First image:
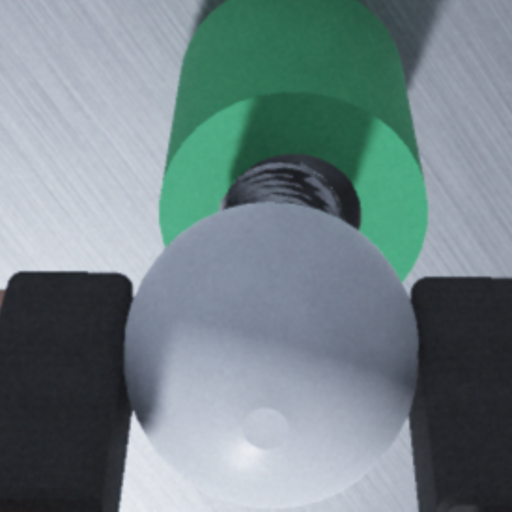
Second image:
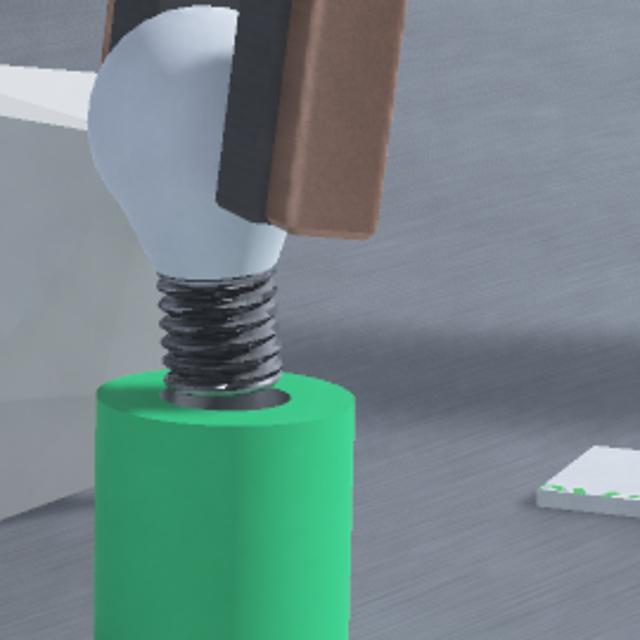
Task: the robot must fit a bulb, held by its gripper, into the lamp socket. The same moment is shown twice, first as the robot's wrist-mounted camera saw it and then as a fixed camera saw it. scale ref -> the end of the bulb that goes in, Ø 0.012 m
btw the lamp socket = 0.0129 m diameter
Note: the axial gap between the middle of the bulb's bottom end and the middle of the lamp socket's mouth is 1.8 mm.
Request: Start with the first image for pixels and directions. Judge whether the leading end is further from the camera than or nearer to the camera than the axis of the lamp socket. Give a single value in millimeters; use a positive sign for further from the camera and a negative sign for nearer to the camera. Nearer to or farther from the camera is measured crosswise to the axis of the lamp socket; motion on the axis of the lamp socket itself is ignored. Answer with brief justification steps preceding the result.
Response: The first image: leading end at (281, 218), lamp socket at (293, 215)
The second image: leading end at (223, 381), lamp socket at (225, 396)
Let g be the gap along the axis, d the offset away from the first image's camera, and s the offset to the right in the first image
s ≈ -1.1 mm
In the first image it looks 0.3 mm out along the axis: 0.48 g + 0.88 d + 0.01 s = 0.3
In the second image it looks 1.5 mm out along the axis: 0.97 g + 0.09 d + 0.21 s = 1.5
Solving: g = 1.8 mm, d = -0.7 mm
=> -0.7
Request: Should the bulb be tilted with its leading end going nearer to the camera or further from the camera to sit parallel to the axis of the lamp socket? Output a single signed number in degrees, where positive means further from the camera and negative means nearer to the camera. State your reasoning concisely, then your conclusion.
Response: If it were straight, the bulb would be seen about 29° from end-on
It's seen about 23° from end-on
Its tail end leans 29 - 23 = 6° nearer to the camera, so its leading end points further from the camera
=> -6
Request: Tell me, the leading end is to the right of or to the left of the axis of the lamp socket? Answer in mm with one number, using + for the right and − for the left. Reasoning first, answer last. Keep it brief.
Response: Leading end at (281, 218), lamp socket at (293, 215)
Gap along the axis ≈ 1.8 mm
Pushed straight in, it lands at (281, 209)
Its miss has a component of 11.9 px to the left
Scale that way ≈ 10.6 px/mm
Offset = 11.9 / 10.6 = 1.1 mm
=> -1.1
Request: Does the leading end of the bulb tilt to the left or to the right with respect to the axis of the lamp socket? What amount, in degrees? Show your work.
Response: Leading end at (281, 218)
30 mm back along its center line: (269, 378)
If it were straight, that would be at (281, 416)
The difference has a component of 11.3 px to the left
At about 13.54 px/mm, that's 11.3 / 13.54 = 0.8 mm
Its tail end leans asin(0.8 / 30) = 2° that way, so its leading end points to the right
=> 2° right
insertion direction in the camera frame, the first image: [0.01, -0.32, 0.95]
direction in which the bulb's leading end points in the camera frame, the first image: [0.04, -0.22, 0.98]
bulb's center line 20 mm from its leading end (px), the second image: (209, 183)
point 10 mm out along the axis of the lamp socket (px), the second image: (227, 296)
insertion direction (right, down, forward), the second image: [-0.05, 0.96, 0.29]
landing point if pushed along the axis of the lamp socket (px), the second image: (223, 399)
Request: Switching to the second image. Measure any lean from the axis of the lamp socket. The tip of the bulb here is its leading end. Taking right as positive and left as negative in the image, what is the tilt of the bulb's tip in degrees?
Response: 5°
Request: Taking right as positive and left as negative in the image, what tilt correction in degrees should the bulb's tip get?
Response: -5°
